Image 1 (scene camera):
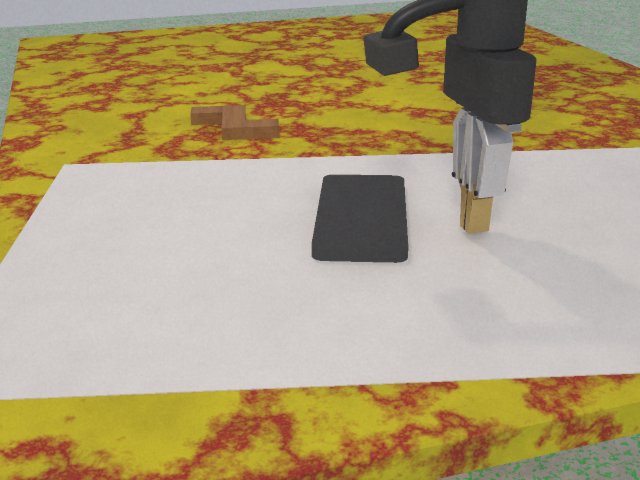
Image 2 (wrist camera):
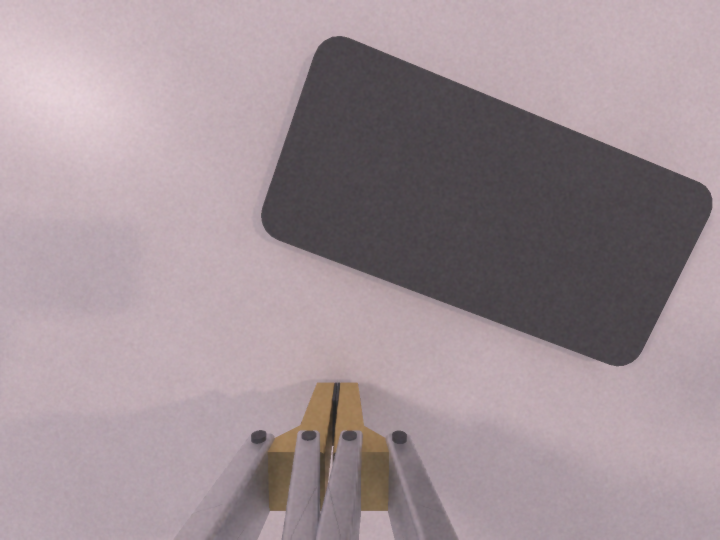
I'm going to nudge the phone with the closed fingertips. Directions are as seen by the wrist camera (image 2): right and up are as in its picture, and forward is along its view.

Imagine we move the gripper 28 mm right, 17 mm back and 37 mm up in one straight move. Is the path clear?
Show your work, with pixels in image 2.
Path of the gripper's tip: (337, 403) to (409, 323)
Height above the table: 6 mm to 18 mm
Nothing is in the way.
Answer: Yes.
